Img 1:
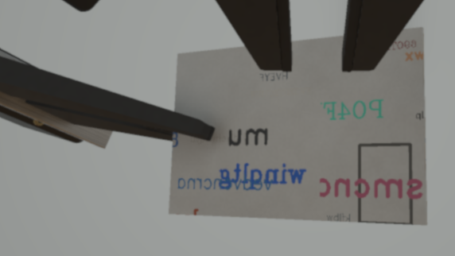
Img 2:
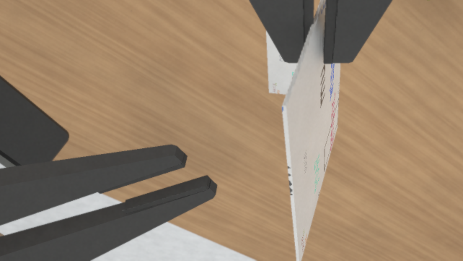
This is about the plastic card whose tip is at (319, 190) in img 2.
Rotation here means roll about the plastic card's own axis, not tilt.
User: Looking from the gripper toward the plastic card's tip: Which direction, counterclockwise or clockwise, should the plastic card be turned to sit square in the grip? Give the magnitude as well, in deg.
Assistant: Counterclockwise, 14.5°
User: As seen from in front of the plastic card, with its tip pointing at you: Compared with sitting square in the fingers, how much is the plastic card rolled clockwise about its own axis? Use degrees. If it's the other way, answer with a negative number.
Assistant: -14.5
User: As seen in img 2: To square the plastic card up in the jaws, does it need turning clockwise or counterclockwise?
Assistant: Counterclockwise
